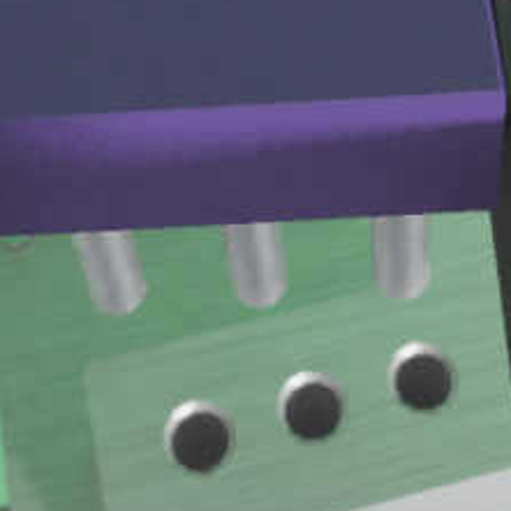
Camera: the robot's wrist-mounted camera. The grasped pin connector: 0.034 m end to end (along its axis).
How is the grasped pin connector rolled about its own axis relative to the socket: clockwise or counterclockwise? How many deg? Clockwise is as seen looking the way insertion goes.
clockwise, 13 degrees
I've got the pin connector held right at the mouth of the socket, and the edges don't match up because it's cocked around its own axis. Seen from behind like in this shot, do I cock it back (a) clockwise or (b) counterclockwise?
b
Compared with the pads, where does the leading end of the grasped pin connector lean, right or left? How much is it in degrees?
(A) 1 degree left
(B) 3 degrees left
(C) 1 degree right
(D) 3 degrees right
D
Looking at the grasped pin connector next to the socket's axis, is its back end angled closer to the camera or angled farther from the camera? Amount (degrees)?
farther, 7 degrees
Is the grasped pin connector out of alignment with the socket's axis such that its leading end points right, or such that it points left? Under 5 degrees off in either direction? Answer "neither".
neither
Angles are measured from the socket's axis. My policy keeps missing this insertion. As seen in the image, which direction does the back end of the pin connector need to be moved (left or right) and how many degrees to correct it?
Right, 4 degrees
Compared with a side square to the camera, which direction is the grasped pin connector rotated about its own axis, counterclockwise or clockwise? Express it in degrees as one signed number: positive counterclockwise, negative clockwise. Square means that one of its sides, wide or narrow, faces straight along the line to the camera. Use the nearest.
-8
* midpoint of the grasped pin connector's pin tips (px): [259, 281]
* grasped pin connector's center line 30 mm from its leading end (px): [224, 68]
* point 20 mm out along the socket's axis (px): [314, 340]
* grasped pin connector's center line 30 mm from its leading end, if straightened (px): [250, 111]
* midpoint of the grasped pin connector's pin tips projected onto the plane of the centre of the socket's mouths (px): [266, 409]
